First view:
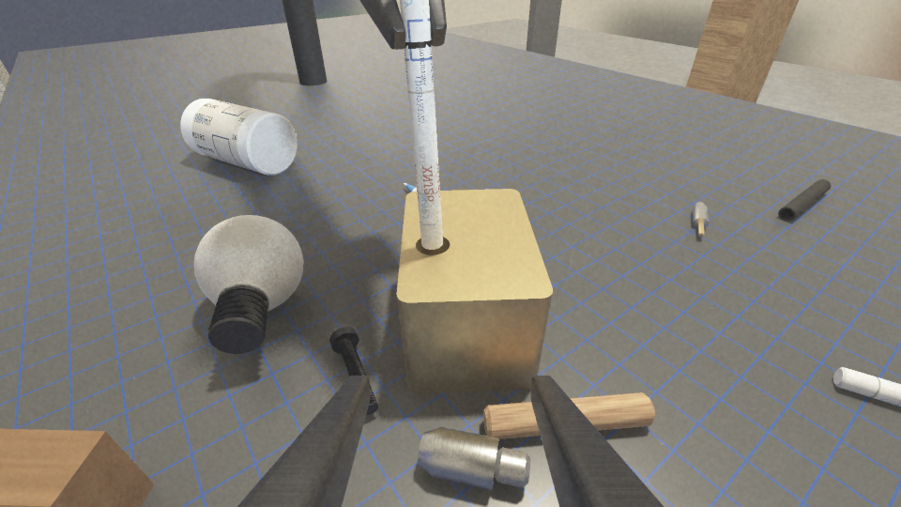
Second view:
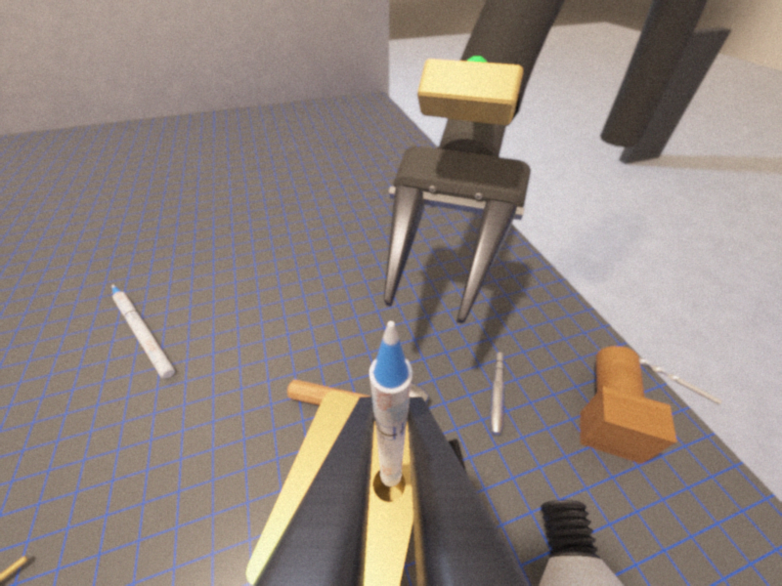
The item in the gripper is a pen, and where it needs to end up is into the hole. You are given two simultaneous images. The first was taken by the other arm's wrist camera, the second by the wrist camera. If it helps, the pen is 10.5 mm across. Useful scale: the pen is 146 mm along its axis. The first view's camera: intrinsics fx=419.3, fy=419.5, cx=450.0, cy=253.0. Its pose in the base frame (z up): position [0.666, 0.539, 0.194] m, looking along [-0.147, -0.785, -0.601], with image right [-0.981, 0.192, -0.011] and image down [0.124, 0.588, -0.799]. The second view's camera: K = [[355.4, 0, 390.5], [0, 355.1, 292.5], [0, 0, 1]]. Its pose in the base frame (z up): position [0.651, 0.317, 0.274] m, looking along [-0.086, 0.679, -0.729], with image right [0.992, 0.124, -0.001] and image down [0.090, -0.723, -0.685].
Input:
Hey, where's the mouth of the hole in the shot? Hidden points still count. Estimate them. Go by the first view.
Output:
(432, 244)
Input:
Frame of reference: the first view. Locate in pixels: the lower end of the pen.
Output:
(432, 245)
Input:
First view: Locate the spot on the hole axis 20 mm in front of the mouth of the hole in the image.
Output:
(431, 210)
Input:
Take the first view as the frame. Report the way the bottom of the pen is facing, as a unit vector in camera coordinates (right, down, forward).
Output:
[0.04, 0.85, 0.53]
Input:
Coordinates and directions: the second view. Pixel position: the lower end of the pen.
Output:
(391, 475)
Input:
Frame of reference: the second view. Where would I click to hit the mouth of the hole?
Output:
(389, 483)
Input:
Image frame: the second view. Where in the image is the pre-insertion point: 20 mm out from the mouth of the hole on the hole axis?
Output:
(388, 471)
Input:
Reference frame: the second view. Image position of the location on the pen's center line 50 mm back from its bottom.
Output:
(391, 450)
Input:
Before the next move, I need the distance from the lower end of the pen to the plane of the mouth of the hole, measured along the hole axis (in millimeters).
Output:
2.1 mm
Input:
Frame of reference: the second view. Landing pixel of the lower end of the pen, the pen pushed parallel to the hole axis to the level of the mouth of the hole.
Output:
(391, 476)
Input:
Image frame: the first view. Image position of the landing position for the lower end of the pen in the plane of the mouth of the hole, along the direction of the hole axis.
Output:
(432, 248)
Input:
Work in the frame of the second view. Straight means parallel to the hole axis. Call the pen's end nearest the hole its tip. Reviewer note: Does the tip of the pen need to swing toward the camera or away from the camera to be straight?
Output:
The tip needs to swing 5.3° toward the camera.
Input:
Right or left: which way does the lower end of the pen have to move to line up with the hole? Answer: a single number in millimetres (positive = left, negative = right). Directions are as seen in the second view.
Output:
1.1
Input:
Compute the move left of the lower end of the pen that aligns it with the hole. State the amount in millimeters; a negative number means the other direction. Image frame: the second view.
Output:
1.1
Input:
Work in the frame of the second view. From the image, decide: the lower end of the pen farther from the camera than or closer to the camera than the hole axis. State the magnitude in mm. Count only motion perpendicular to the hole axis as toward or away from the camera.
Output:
Farther, 3.3 mm
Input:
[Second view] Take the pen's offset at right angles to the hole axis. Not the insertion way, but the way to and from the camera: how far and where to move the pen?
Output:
3.3 mm closer to the camera
